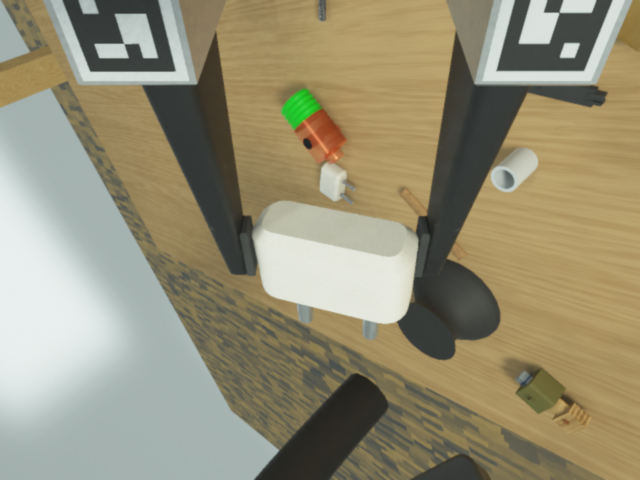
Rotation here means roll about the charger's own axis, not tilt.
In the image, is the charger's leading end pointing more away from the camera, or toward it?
Away

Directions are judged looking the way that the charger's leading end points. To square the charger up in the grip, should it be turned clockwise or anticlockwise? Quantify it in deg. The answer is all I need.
Anticlockwise, 17°

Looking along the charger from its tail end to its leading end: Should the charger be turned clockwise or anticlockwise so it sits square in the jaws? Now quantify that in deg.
Anticlockwise, 17°

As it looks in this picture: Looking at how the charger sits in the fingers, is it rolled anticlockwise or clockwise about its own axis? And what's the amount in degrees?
Clockwise, 17°

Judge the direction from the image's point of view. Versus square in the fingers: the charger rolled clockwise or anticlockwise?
Clockwise
